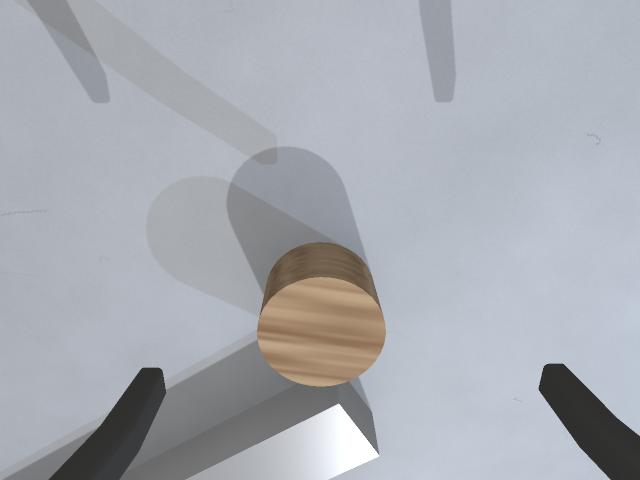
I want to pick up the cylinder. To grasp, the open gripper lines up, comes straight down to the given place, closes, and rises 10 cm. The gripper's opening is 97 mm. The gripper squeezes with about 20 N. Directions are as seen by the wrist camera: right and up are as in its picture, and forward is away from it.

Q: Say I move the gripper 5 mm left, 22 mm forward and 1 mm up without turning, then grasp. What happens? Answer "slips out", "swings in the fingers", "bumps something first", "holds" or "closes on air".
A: closes on air
